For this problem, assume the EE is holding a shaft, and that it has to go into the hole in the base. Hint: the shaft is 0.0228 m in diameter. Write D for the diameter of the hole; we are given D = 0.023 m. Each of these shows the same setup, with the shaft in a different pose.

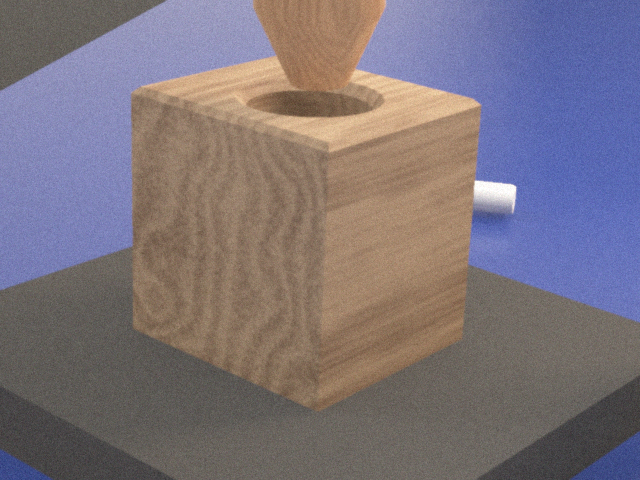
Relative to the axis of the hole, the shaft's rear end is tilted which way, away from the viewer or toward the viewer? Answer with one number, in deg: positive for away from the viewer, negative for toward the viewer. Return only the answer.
-1
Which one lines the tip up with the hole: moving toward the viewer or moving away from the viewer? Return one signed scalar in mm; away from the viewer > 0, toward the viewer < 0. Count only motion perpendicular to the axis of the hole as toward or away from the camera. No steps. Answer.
5.3

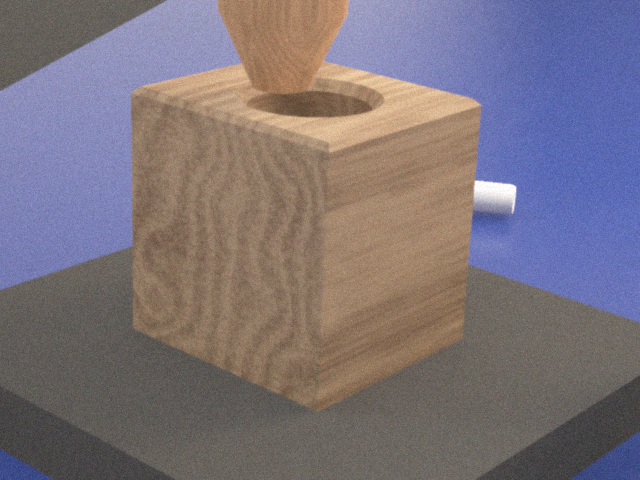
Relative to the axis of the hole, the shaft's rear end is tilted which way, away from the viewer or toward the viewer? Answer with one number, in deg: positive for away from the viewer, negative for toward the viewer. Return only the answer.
0
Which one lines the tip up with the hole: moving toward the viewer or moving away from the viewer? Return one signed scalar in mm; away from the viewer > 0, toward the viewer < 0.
1.7

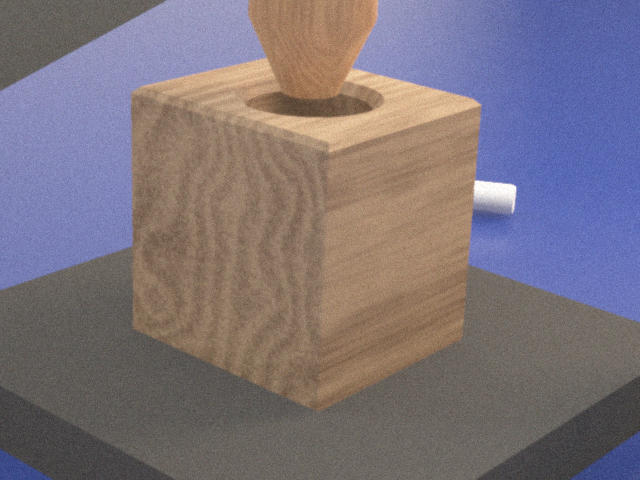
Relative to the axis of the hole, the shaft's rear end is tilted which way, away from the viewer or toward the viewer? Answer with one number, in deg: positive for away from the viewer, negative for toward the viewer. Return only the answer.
0
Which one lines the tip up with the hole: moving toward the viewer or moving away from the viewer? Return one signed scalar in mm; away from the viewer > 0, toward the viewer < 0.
0.0

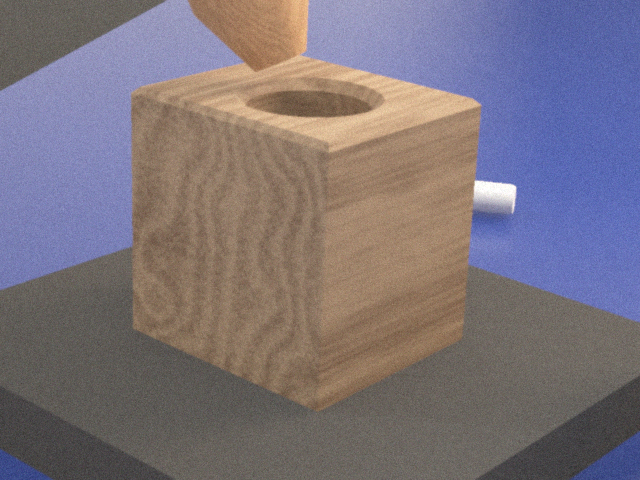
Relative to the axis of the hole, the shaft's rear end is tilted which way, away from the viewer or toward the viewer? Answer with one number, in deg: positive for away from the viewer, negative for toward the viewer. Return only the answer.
10
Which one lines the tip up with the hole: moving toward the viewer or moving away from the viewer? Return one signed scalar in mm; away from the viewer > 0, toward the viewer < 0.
-6.6

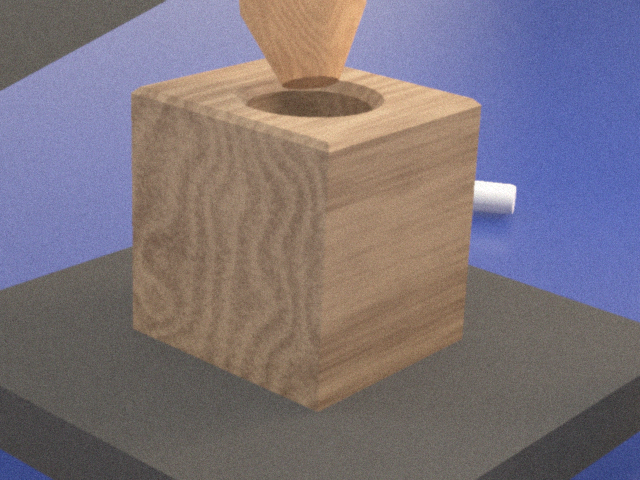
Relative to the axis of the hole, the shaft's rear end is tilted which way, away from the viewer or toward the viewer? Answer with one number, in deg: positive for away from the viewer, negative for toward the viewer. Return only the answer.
27
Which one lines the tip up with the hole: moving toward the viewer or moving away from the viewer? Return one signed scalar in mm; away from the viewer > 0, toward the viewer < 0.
2.1

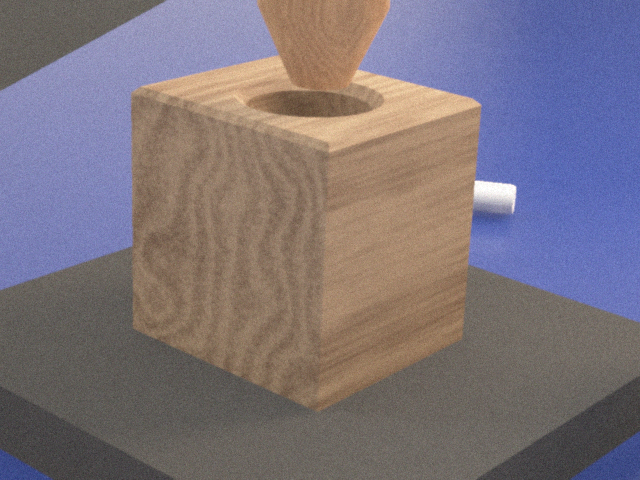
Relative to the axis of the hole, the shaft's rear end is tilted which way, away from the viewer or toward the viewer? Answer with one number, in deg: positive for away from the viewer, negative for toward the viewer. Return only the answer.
0
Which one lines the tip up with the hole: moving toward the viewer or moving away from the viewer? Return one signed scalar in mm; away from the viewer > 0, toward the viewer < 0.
6.5

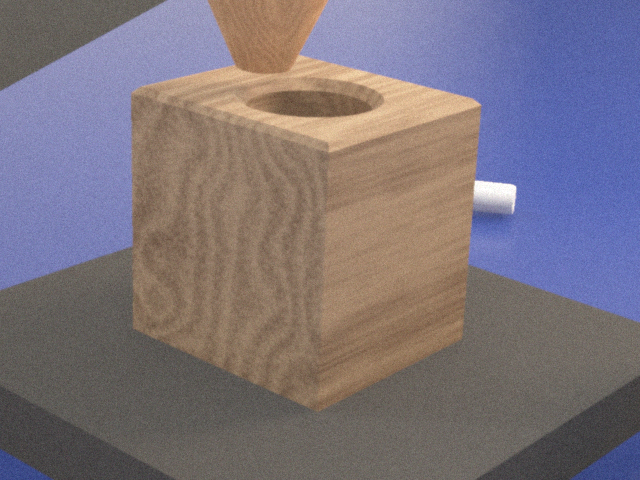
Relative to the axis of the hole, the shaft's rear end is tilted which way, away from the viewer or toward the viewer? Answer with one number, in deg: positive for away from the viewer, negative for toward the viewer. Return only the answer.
-1
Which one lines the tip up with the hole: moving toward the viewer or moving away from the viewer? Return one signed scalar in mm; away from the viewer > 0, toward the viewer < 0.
-4.5
